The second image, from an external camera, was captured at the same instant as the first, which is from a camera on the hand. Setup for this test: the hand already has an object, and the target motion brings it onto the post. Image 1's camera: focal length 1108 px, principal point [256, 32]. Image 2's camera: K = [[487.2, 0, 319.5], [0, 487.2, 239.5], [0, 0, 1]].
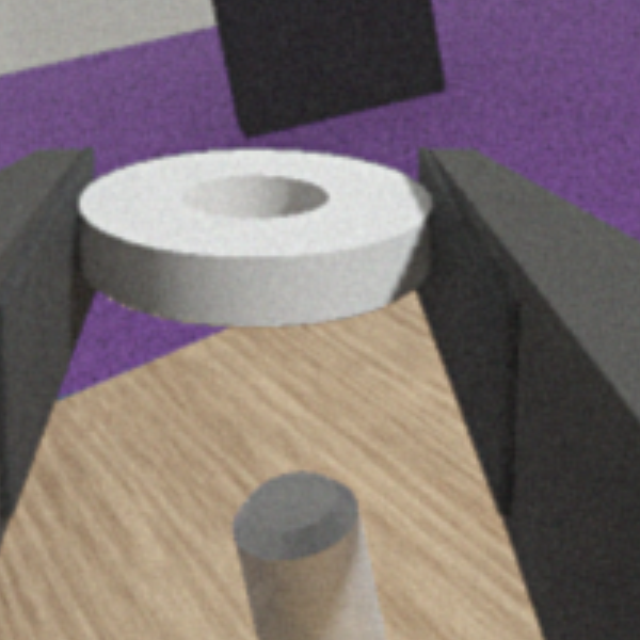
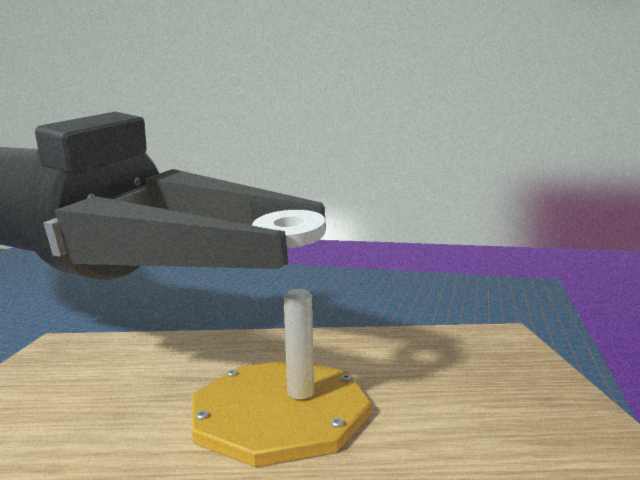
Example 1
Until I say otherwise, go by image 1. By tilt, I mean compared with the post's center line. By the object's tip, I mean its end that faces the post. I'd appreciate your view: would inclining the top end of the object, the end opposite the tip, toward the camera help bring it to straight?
Yes
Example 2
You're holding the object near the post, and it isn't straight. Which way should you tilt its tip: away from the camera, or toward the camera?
away
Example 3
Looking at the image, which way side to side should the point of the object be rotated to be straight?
Right
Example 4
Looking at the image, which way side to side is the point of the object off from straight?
Left
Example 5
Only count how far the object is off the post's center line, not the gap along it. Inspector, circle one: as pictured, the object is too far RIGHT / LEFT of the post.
Right
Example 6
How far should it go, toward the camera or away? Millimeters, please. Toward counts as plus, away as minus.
-2.4 mm
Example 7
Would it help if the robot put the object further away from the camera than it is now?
Yes
